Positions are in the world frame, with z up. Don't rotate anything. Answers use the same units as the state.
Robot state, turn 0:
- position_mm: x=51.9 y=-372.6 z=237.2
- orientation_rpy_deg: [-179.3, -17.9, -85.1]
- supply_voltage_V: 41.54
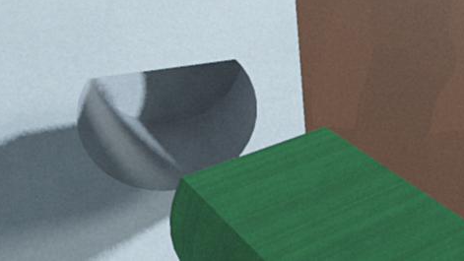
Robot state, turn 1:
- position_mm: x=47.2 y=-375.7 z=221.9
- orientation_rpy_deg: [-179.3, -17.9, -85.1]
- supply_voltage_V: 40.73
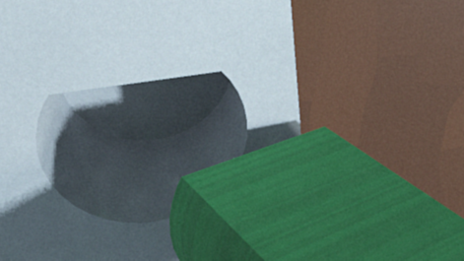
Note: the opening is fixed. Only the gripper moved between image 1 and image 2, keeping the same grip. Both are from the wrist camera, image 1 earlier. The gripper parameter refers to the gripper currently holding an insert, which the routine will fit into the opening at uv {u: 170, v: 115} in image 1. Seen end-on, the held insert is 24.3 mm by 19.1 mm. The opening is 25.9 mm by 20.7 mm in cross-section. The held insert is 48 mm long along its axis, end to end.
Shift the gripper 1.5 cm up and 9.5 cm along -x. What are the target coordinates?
x=-47.8 y=-375.7 z=236.9
